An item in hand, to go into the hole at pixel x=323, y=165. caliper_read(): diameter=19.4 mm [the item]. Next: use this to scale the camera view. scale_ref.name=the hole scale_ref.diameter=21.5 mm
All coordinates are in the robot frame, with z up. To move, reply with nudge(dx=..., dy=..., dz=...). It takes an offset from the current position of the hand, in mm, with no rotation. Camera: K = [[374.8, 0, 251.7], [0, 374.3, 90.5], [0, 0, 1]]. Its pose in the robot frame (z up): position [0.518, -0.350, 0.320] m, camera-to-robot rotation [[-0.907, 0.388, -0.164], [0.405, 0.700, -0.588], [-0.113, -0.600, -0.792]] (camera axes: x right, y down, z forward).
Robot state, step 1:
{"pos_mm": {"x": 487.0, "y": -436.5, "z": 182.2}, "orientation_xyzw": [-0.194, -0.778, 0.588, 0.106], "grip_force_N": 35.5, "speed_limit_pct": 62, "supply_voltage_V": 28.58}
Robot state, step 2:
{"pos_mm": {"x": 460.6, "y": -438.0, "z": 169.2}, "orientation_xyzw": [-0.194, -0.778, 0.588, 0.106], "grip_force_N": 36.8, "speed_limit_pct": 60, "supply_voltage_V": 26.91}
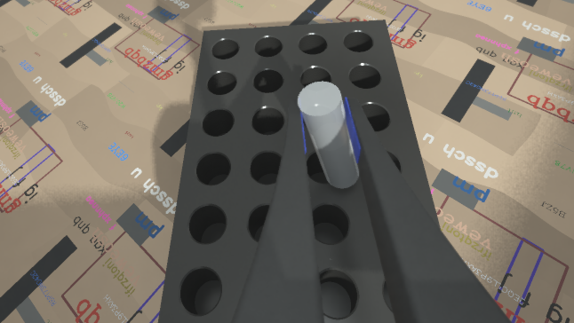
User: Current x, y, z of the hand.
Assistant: {"x": 460.6, "y": -438.0, "z": 169.2}
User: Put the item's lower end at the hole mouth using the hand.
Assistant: nudge(dx=5.9, dy=-10.5, dz=-3.6)
